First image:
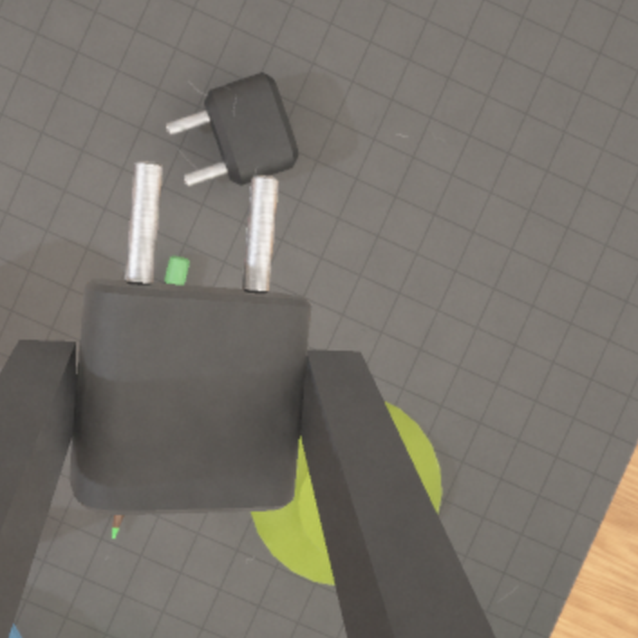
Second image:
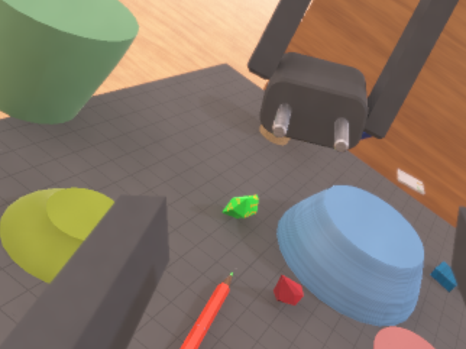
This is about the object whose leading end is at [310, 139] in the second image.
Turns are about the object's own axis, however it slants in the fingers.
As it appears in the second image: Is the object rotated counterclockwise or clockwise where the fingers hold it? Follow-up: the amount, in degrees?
counterclockwise, 16°
